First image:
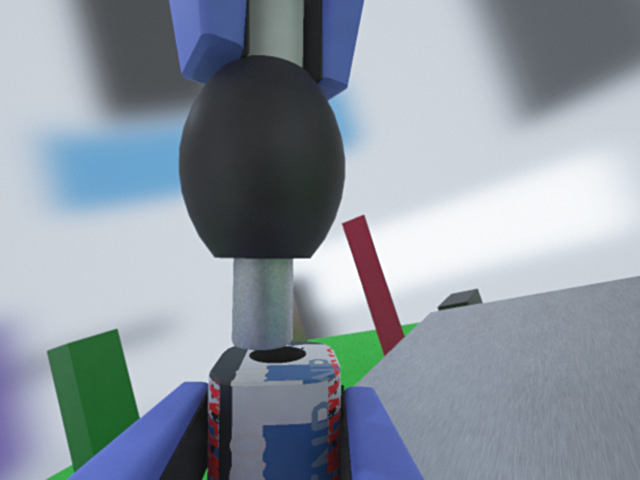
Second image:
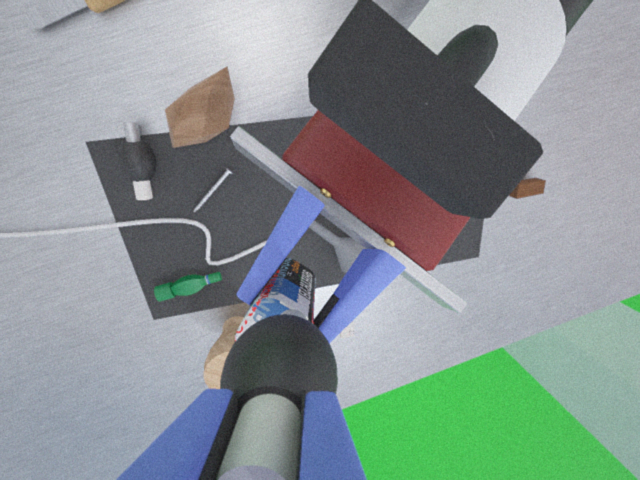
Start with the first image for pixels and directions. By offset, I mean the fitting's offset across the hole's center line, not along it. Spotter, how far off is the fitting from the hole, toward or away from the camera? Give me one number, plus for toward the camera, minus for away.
+14.4 mm
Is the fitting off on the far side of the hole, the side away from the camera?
No
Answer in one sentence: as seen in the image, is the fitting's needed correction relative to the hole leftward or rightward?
Its needed correction is rightward.
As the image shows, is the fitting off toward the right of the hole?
No
